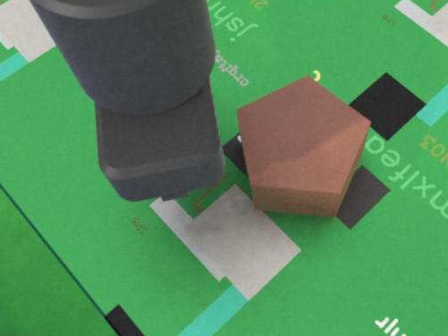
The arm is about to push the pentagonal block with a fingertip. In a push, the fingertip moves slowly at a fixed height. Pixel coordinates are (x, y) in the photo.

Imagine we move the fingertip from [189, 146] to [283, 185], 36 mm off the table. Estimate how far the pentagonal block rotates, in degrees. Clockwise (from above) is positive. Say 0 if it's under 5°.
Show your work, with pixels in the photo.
In the photo, it goes mostly right.
The center of mass is at [300, 150]. Projected to the push's height, it's at [301, 138].
The push's line passes below the center of mass.
Pushing right, below the center of mass, turns it counterclockwise.
Answer: -24
